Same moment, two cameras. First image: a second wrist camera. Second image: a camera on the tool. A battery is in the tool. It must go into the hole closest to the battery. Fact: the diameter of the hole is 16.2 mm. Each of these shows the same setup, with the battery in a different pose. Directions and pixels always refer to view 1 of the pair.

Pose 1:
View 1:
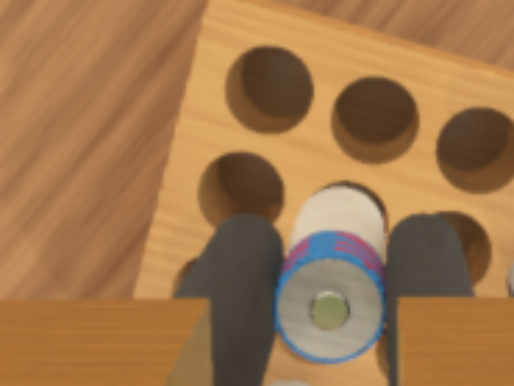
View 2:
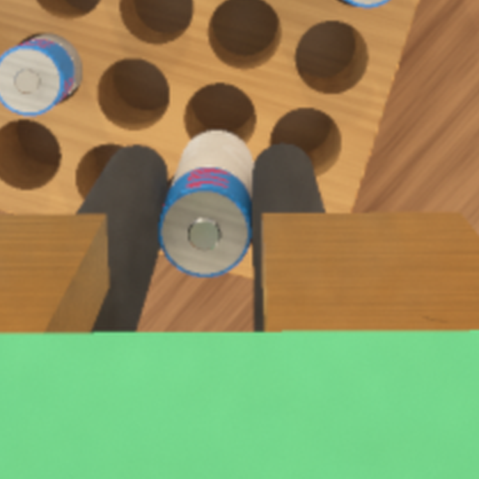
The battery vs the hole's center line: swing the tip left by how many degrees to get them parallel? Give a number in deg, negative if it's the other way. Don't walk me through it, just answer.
0

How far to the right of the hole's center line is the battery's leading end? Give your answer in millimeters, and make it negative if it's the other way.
-0.1

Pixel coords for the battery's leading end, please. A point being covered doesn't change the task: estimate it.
x=339, y=230

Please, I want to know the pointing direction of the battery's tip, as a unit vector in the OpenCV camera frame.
[-0.01, -0.23, 0.97]

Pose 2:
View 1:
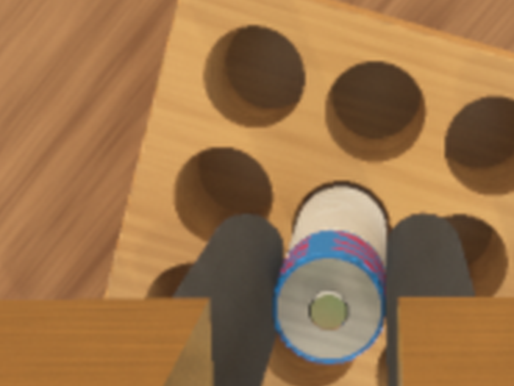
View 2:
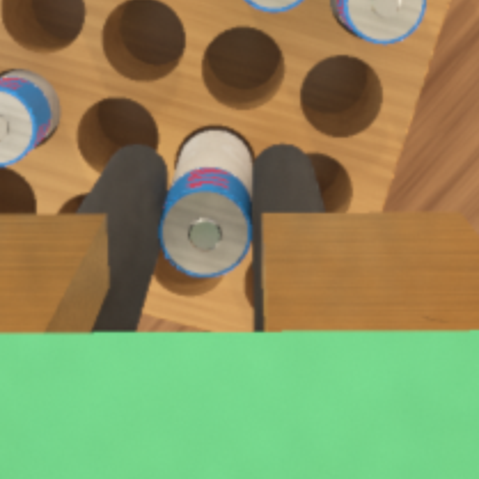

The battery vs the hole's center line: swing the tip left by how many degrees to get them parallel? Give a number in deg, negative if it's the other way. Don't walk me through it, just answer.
0

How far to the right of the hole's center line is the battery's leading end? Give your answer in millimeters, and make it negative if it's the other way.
0.0

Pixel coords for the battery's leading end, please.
x=341, y=230

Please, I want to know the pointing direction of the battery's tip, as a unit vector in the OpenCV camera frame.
[0.00, -0.23, 0.97]
